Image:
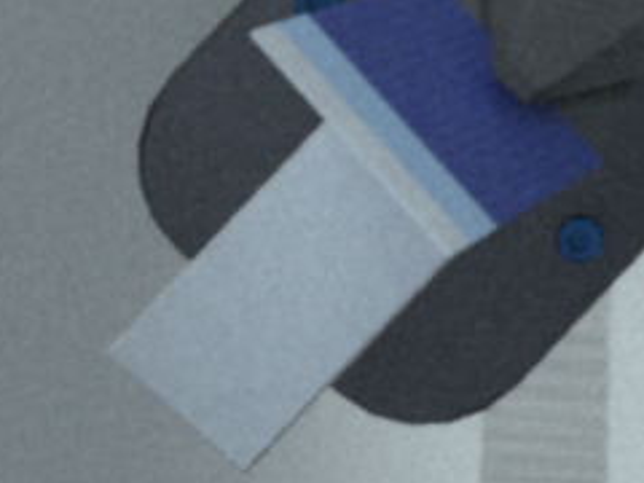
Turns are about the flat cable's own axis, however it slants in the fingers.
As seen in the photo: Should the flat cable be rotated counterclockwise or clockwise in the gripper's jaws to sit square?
Counterclockwise
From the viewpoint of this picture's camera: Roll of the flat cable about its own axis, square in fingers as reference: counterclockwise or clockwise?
Clockwise
